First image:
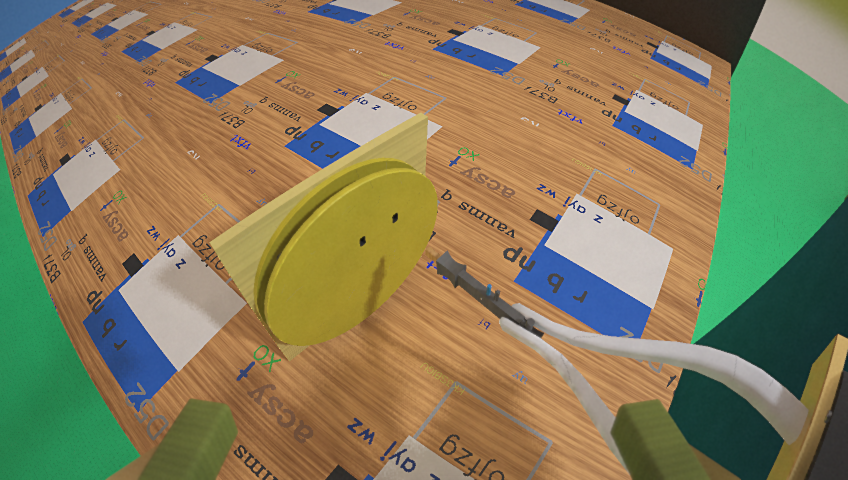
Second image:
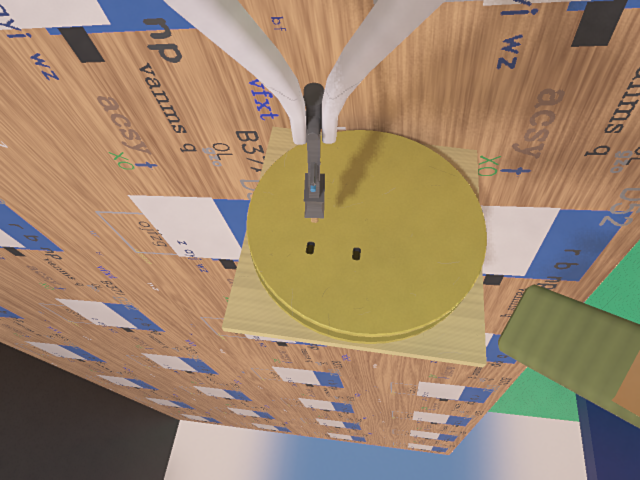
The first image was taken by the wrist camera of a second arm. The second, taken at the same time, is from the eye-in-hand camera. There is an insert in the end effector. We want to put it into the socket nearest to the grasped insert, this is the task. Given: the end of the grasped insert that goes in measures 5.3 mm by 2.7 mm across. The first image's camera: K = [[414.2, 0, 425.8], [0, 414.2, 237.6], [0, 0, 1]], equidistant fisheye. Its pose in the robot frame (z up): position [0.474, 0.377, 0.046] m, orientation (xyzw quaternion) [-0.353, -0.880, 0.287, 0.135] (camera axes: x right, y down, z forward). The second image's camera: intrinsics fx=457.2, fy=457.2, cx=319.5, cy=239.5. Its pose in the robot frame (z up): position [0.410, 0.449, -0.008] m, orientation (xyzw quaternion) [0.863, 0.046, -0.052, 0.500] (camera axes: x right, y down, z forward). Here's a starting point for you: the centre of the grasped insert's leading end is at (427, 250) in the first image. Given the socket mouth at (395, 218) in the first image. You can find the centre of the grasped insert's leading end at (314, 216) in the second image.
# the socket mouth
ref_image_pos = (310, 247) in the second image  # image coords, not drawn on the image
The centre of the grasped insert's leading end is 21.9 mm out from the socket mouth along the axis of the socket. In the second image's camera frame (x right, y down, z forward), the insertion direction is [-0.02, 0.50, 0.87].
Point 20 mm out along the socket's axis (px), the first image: (426, 244)
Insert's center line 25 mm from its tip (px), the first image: (472, 286)
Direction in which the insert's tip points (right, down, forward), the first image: [-0.71, -0.56, 0.42]
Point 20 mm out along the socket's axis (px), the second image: (310, 221)
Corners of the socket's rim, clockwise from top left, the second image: (307, 241), (315, 242), (313, 254), (305, 253)
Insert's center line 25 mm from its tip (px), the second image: (314, 175)
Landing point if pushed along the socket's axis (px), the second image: (314, 246)
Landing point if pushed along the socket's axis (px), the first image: (392, 221)
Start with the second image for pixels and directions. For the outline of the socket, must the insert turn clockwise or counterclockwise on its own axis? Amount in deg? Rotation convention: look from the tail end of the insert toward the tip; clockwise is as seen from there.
6° clockwise
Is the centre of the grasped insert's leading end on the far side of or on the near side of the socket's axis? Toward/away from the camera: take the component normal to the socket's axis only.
Far side
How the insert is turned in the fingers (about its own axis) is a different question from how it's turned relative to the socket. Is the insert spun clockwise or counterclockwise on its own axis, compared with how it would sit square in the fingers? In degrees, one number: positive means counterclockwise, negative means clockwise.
-3
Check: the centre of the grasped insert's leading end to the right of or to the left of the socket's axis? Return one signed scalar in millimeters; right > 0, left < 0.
+2
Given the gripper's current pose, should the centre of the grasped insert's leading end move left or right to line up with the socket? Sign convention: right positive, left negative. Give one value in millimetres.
-2
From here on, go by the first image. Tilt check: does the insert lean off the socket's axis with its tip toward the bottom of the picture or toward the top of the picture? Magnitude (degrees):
1° down
